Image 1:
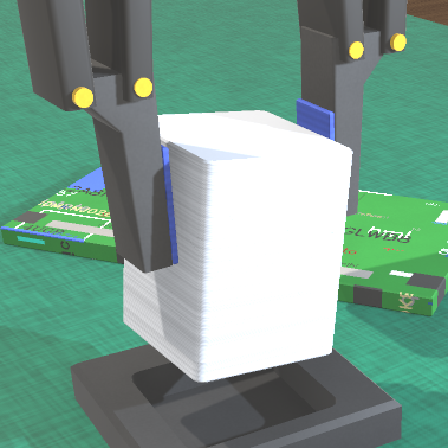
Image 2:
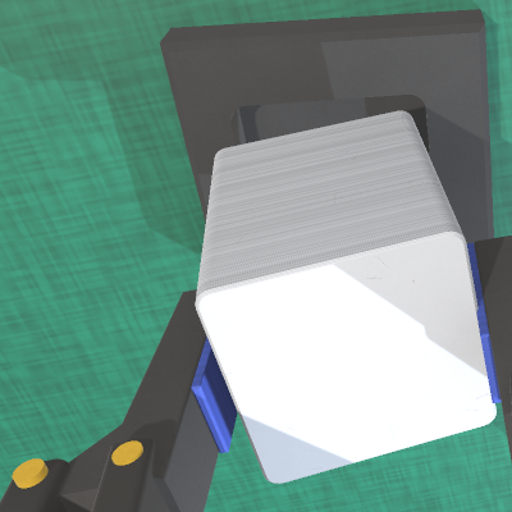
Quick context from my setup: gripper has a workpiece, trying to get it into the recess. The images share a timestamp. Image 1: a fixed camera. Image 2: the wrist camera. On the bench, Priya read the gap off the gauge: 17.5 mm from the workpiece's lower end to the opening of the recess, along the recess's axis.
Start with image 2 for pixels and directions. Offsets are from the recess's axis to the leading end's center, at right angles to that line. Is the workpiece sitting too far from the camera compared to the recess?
No

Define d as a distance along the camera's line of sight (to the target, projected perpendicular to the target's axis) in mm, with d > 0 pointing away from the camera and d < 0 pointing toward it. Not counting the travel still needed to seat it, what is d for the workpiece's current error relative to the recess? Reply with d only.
-1.3

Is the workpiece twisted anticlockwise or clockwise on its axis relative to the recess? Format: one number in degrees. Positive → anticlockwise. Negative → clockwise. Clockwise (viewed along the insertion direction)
5.6

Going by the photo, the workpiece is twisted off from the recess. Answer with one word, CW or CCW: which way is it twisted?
CCW

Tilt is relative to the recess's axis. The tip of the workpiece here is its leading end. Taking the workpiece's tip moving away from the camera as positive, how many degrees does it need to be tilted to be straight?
-2.9°

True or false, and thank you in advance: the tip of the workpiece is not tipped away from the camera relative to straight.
False

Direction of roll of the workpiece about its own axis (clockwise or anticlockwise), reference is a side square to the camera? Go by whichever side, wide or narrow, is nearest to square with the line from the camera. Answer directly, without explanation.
anticlockwise

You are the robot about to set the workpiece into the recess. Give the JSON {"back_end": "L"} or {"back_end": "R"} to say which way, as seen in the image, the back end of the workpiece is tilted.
{"back_end": "R"}
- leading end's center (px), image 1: (227, 337)
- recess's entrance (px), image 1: (232, 388)
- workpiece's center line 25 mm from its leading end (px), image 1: (231, 258)
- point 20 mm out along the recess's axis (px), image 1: (228, 331)
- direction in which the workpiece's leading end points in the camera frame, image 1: [-0.12, 0.89, 0.44]
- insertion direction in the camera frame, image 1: [-0.02, 0.86, 0.52]
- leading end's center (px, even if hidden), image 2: (336, 214)
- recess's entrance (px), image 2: (340, 186)
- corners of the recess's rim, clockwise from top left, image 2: (227, 107), (424, 93), (438, 255), (263, 270)
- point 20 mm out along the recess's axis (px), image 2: (336, 223)
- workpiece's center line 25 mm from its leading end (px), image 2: (344, 265)
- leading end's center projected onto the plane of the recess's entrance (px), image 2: (339, 182)
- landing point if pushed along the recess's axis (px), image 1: (230, 386)
